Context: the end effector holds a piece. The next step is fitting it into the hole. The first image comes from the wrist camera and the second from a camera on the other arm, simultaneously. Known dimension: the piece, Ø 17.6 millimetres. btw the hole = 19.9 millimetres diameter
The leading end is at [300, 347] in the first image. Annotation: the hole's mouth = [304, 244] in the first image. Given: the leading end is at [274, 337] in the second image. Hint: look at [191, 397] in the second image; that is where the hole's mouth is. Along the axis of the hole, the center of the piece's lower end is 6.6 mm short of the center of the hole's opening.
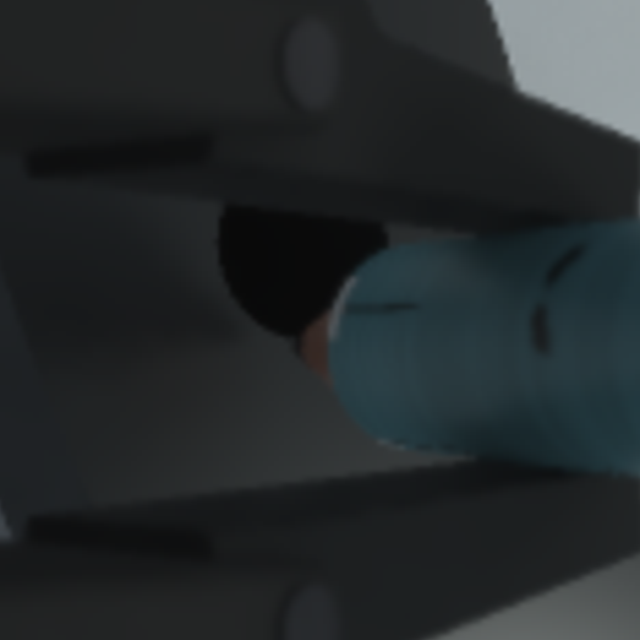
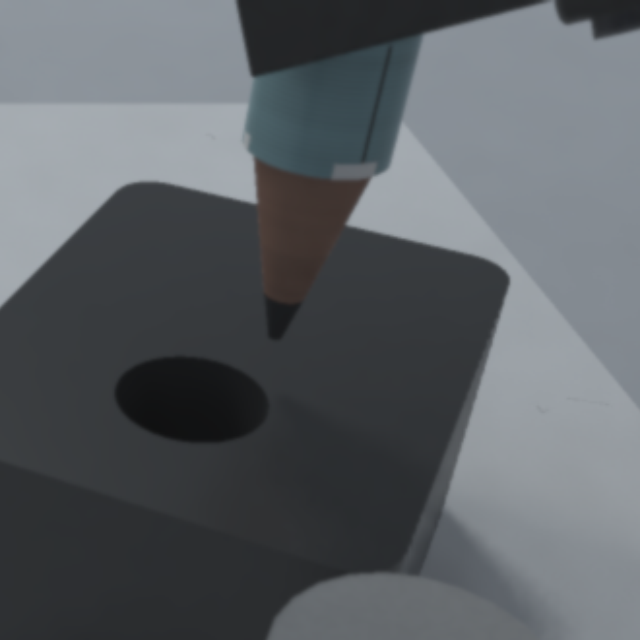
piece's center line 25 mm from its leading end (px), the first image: [417, 347]
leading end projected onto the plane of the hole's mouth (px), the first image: [275, 351]
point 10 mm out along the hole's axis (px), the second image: [200, 331]

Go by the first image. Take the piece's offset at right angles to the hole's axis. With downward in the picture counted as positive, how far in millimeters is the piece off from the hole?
+10.0 mm

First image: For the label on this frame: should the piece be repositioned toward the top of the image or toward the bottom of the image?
Top

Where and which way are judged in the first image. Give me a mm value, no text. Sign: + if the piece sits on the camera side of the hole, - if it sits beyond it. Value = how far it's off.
5.9

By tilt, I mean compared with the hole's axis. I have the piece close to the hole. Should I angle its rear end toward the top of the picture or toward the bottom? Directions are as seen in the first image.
Top
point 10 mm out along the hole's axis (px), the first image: [345, 232]

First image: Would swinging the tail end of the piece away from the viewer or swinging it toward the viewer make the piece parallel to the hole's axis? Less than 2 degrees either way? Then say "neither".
neither
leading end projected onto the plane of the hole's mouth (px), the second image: [267, 379]
